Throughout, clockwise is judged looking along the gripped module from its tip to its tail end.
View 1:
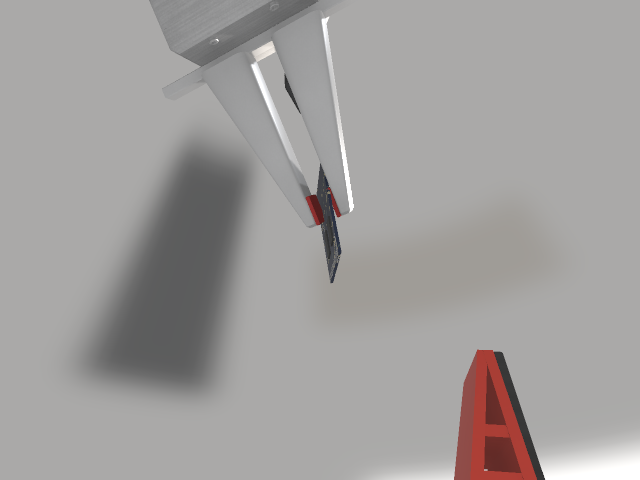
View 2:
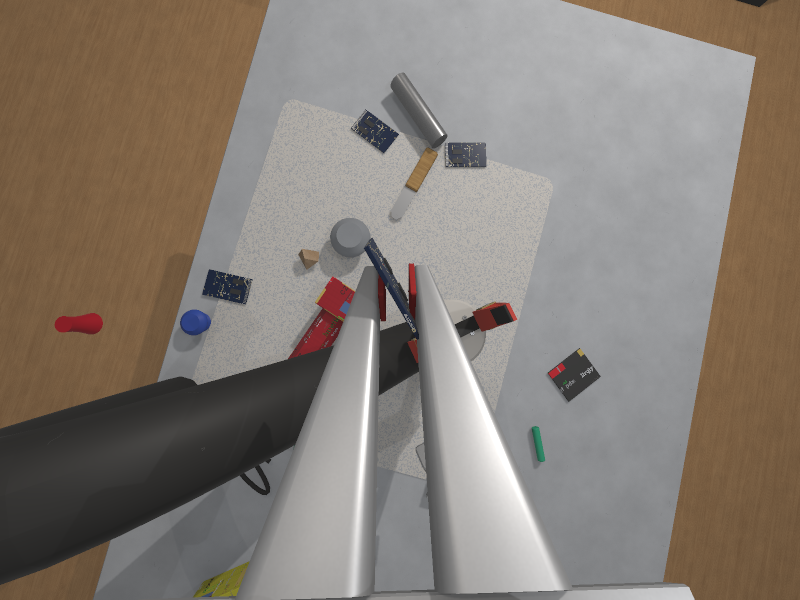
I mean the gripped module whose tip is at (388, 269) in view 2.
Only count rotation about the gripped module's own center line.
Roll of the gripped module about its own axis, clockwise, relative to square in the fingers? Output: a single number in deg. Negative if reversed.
28
